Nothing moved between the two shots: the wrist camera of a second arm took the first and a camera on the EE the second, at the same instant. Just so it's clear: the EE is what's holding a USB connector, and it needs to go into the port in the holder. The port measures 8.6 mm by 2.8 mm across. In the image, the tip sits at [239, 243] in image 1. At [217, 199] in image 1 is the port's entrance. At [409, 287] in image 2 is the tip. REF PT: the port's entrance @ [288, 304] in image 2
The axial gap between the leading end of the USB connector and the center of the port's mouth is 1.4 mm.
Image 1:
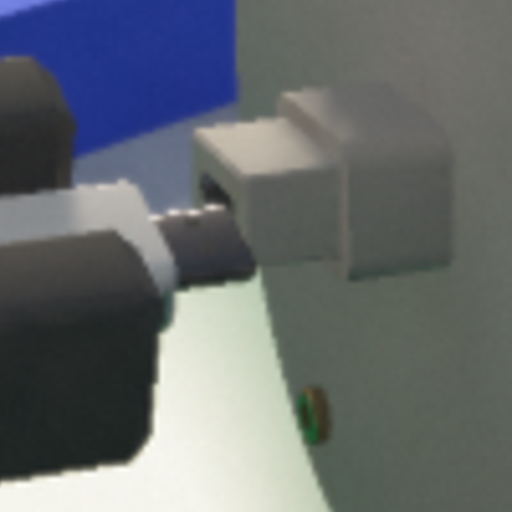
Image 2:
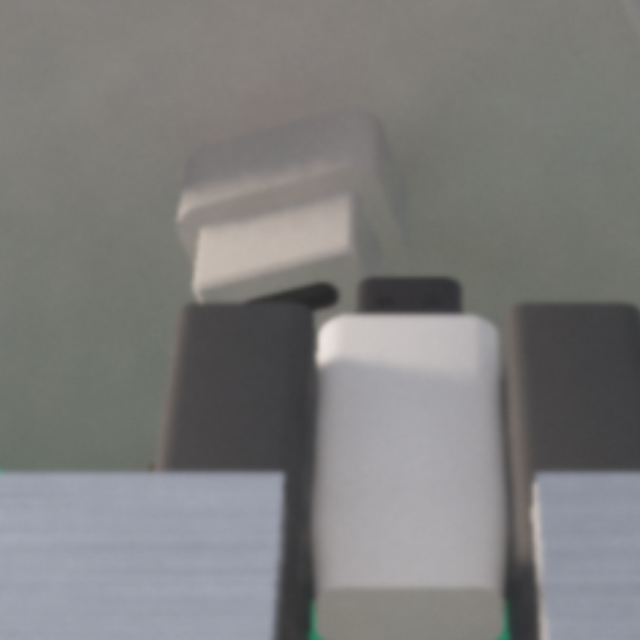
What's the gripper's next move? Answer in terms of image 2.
Turn the USB connector 18° counterclockwise, as seen from its back end. Move the USB connector 10 mm left and 3 mm away from the camera. Then guide it straight in.
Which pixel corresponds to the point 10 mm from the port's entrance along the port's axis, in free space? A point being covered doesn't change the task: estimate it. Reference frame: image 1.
[95, 215]
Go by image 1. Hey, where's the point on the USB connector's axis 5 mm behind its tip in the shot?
[177, 251]
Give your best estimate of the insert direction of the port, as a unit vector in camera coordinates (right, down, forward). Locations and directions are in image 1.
[0.91, -0.09, 0.39]
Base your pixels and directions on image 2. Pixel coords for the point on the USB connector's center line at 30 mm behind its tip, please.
[409, 569]
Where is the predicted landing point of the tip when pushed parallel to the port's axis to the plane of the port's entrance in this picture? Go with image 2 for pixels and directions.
[409, 276]
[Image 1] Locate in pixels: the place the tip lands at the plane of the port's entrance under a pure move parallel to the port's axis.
[257, 240]
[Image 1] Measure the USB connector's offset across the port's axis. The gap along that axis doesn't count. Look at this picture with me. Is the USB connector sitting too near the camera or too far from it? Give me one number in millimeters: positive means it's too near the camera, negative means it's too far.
+9 mm
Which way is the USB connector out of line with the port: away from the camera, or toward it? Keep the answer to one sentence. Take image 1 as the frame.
It is out of line toward the camera.
